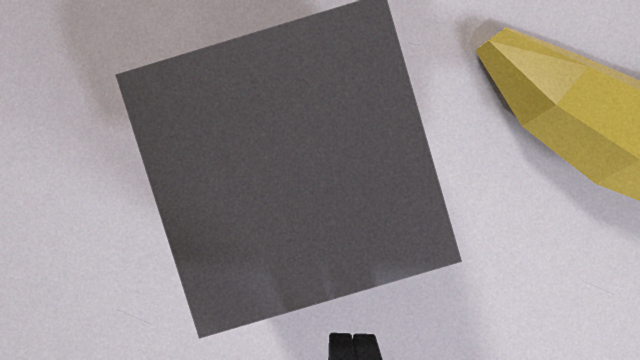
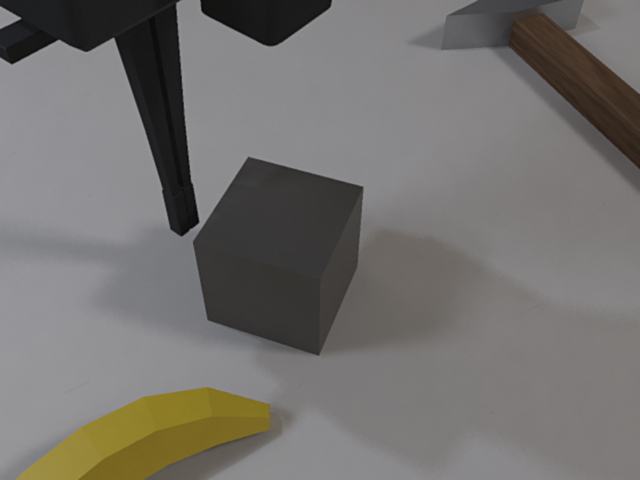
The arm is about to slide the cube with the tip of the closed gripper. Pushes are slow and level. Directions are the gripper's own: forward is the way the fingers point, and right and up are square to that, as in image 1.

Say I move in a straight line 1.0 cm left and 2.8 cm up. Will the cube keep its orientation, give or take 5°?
Yes

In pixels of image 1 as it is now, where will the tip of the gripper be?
(318, 242)

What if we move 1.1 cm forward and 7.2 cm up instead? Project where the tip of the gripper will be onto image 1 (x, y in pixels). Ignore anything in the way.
(358, 83)
